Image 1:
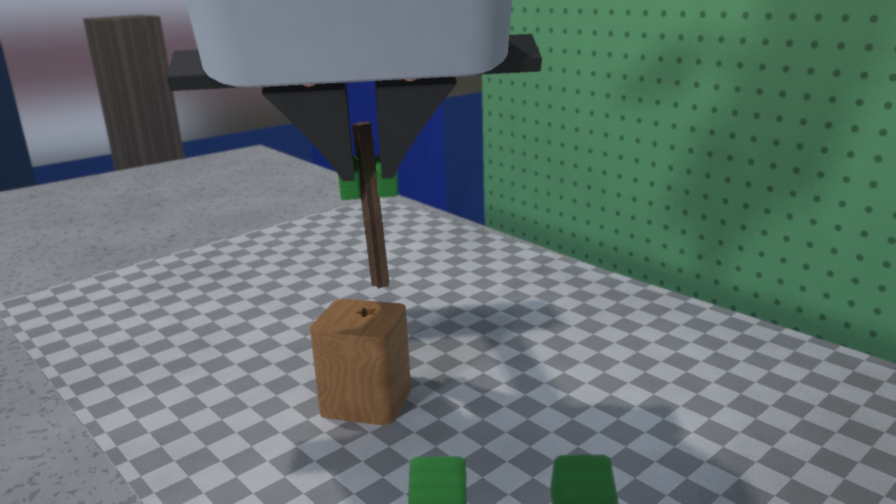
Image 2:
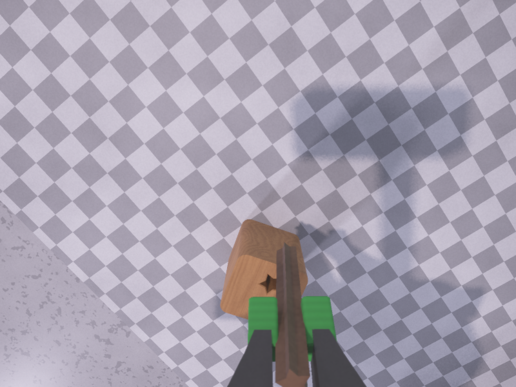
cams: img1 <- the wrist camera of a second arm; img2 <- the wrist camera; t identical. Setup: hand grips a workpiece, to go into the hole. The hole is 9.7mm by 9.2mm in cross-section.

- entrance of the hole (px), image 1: x=367, y=311
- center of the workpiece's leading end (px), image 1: x=381, y=285
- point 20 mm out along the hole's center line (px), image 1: x=363, y=266
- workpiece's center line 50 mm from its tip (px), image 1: x=367, y=172
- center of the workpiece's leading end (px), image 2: x=287, y=251
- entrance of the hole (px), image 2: x=271, y=284
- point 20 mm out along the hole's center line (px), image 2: x=272, y=313
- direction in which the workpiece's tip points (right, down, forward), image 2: [0.05, -0.28, 0.96]
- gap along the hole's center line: 3.5 mm
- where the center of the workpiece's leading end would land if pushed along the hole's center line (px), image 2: x=286, y=247
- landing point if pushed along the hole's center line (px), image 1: x=382, y=292
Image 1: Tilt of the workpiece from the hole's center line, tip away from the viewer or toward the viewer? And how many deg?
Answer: toward, 2 degrees
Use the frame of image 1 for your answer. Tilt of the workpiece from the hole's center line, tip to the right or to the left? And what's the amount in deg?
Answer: right, 2 degrees
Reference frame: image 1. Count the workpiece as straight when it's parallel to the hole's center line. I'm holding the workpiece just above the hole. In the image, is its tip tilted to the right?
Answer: Yes
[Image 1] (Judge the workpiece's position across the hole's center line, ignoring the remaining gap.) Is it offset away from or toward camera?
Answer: Away
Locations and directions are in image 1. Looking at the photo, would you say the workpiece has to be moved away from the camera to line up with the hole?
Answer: No
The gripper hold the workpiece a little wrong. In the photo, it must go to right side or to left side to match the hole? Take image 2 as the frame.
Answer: Left side
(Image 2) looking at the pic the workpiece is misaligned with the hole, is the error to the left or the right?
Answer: to the right
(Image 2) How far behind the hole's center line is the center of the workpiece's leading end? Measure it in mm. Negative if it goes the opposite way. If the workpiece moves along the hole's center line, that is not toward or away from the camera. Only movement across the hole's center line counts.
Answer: -17.1
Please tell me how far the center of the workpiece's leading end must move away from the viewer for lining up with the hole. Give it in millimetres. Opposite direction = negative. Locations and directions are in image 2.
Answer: 17.1
